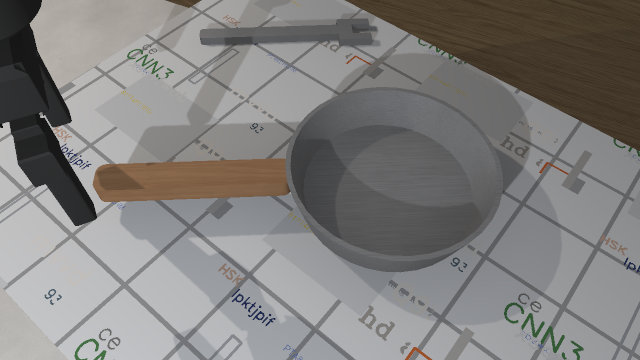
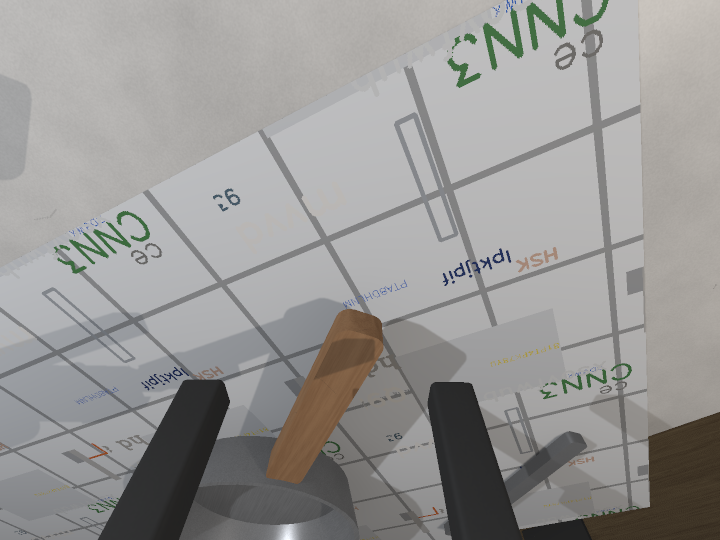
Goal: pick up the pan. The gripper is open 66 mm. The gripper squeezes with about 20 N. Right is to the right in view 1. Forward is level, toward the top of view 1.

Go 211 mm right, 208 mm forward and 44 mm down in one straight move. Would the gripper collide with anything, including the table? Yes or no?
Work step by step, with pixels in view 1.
Path of the gripper's tip: (72, 163) to (384, 15)
Height above the table: 62 mm to 18 mm
Nothing is in the way.
Answer: No
